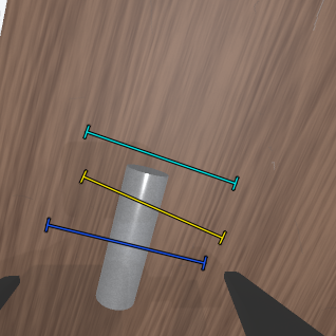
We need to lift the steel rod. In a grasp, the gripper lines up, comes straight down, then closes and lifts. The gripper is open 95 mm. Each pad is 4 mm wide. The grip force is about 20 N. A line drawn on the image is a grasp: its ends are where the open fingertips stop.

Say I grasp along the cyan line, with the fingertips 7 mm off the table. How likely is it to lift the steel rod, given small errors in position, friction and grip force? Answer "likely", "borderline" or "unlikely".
unlikely
